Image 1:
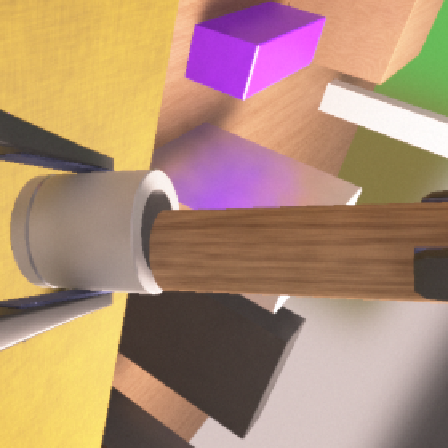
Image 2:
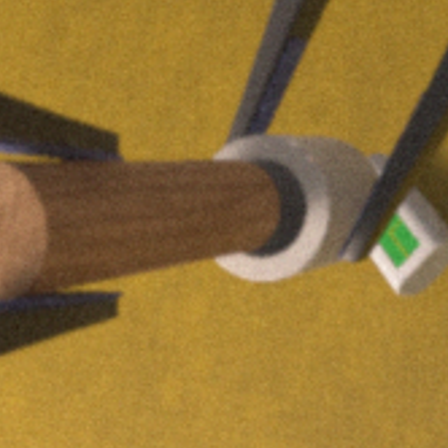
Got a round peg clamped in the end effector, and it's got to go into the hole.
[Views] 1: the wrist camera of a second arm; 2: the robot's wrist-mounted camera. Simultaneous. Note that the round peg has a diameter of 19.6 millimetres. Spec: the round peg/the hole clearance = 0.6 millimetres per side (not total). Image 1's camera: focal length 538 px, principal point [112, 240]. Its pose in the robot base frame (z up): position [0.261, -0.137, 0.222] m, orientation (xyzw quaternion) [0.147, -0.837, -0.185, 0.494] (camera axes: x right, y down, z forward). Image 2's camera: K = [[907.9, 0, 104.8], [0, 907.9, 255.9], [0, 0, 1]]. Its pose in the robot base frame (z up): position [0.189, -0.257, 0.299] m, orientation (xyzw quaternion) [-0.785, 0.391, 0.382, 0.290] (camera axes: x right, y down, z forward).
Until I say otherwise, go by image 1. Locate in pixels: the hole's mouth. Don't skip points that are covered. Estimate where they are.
[159, 231]
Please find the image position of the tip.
[166, 250]
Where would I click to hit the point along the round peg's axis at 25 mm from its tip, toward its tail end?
[269, 251]
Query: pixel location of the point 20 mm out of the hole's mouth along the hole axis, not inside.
[240, 232]
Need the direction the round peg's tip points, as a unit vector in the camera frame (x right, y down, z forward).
[-0.88, 0.00, 0.48]
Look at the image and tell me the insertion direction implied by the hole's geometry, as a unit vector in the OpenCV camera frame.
[-0.88, -0.01, 0.47]
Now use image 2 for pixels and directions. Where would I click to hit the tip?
[235, 206]
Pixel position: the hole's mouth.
[259, 208]
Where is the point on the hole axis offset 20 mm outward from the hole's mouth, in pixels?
[214, 213]
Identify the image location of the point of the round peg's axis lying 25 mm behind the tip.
[178, 212]
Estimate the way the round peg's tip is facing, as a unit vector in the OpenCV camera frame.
[0.55, -0.09, 0.83]
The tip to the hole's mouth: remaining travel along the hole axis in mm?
1.1 mm
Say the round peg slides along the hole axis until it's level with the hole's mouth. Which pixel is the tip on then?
[238, 206]
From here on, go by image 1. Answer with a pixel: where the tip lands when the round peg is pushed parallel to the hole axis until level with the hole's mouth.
[162, 250]
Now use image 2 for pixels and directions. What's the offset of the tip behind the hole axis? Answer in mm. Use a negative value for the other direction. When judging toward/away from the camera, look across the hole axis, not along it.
+4.8
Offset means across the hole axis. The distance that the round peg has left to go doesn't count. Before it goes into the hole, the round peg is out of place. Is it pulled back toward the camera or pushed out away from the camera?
Pushed out
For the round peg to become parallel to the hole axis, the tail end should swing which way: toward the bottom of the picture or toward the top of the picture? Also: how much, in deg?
0 deg
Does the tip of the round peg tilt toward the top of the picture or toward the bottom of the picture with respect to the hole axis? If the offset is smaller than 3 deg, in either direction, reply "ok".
ok
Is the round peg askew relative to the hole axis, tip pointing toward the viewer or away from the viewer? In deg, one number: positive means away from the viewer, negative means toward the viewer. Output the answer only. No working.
+1
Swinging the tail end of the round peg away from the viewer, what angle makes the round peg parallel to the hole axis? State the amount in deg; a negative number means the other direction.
+1
